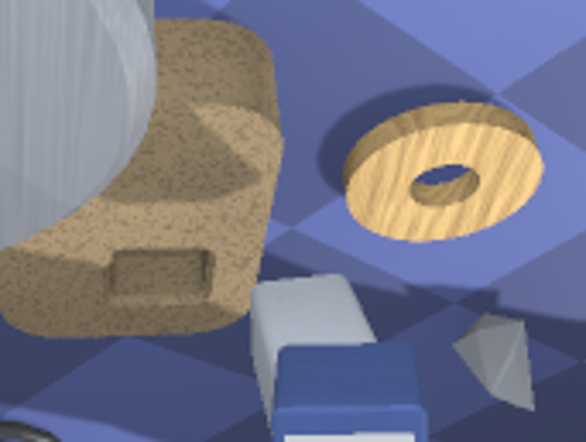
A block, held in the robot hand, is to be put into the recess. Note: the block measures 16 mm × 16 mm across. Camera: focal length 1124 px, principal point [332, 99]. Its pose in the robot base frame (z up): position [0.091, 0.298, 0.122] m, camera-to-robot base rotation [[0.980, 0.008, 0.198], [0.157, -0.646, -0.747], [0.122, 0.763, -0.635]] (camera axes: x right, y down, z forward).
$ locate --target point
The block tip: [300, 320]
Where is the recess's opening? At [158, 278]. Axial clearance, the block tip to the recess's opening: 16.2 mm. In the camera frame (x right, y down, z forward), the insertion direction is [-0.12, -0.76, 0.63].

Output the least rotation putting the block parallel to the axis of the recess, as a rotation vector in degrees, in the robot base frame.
[34, 0, 0]
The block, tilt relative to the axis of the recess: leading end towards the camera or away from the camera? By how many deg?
away, 34°
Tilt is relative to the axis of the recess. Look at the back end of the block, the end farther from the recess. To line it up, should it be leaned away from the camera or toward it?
Away
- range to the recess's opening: 20.2 cm
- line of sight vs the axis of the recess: 59°
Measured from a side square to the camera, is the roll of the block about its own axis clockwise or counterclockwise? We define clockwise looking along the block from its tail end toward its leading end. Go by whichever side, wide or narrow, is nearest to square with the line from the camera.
clockwise
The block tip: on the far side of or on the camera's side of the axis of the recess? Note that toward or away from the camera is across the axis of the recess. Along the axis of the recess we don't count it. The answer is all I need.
camera's side
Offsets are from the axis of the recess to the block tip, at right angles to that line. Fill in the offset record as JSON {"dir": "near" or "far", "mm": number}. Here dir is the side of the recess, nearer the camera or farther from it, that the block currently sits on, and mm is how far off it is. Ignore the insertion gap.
{"dir": "near", "mm": 10}
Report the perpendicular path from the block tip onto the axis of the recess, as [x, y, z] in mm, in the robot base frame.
[-21.7, -12.5, 0.0]
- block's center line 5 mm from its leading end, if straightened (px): [303, 348]
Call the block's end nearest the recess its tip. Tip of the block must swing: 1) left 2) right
2
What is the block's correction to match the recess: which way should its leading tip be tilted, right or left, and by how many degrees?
Right, 4 degrees
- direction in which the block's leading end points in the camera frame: [-0.19, -0.28, 0.94]
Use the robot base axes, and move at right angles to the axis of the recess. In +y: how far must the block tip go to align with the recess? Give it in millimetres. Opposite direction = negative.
-12
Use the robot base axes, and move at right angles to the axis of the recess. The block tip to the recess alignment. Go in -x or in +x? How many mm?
-x, 22 mm
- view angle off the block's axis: 29°
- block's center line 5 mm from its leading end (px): [305, 335]
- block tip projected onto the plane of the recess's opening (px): [290, 236]
